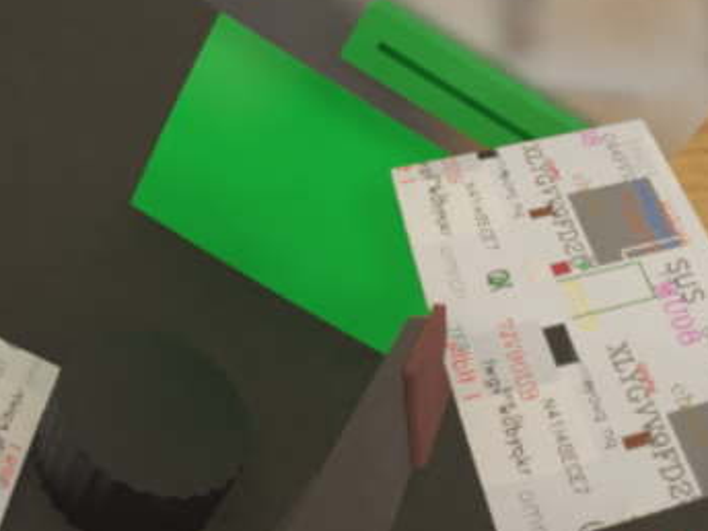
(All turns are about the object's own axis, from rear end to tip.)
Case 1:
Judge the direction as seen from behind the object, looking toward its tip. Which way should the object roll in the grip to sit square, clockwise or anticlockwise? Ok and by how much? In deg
3 degrees anticlockwise
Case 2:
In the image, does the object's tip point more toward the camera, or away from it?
Away
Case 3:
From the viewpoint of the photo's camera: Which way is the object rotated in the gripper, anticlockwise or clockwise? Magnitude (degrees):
3 degrees clockwise
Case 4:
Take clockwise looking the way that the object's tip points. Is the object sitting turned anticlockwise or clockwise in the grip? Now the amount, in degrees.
3 degrees clockwise
